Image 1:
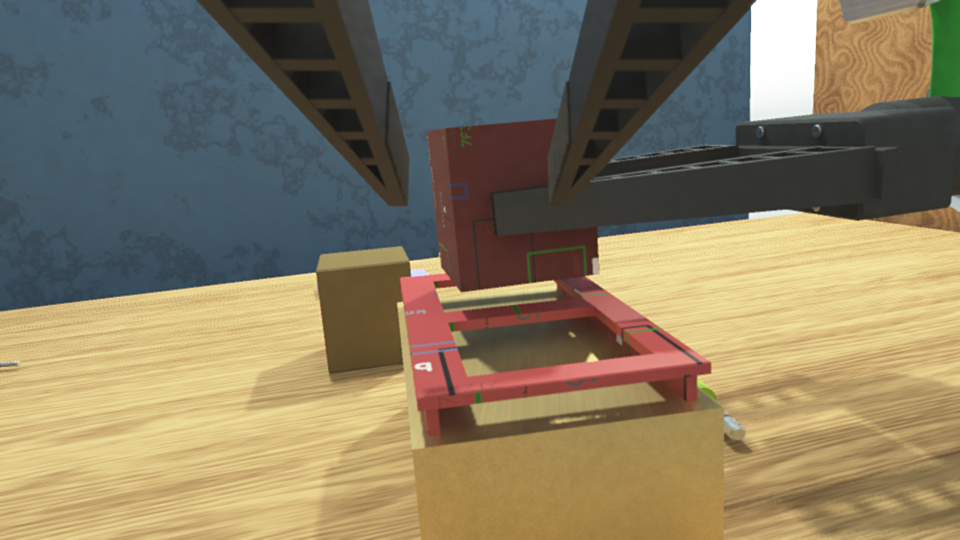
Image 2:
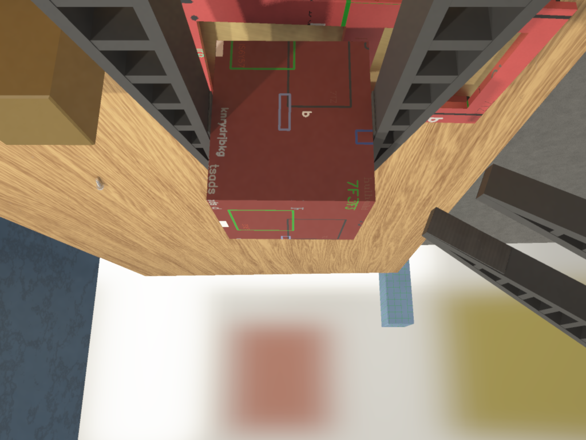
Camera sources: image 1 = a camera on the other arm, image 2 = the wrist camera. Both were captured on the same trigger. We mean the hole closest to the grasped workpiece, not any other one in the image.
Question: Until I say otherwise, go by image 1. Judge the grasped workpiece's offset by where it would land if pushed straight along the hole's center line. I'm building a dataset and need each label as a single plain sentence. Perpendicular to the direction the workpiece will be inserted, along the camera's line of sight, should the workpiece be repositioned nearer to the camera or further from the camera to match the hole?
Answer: It should be repositioned further from the camera.

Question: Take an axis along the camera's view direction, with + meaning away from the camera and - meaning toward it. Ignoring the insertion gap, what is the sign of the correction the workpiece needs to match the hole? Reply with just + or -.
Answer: +

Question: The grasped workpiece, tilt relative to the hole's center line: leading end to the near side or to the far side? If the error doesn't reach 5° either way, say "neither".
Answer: neither

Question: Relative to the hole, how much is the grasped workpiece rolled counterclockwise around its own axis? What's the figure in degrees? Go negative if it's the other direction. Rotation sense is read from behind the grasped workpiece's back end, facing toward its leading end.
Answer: 3

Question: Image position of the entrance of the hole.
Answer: (501, 288)

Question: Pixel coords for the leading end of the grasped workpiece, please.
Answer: (513, 270)

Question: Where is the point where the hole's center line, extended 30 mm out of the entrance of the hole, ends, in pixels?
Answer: (496, 211)

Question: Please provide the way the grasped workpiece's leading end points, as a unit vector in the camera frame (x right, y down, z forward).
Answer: [0.09, 0.98, 0.20]

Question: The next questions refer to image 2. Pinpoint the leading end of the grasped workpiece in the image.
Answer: (292, 83)

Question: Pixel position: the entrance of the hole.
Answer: (271, 69)

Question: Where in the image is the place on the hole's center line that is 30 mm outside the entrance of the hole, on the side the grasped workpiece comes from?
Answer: (270, 140)

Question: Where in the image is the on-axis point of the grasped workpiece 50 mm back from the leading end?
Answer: (291, 212)

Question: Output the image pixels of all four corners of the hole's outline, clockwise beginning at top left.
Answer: (196, 21), (346, 26), (327, 105), (213, 102)

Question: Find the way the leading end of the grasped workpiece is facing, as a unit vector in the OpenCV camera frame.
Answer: [0.01, -0.96, 0.27]

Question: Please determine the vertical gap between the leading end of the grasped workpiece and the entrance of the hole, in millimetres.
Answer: 8.5 mm

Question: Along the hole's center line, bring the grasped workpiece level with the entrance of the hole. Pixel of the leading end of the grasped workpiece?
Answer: (292, 63)

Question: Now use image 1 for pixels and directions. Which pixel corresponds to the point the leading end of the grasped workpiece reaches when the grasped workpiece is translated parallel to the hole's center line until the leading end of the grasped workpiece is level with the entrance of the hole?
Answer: (515, 292)
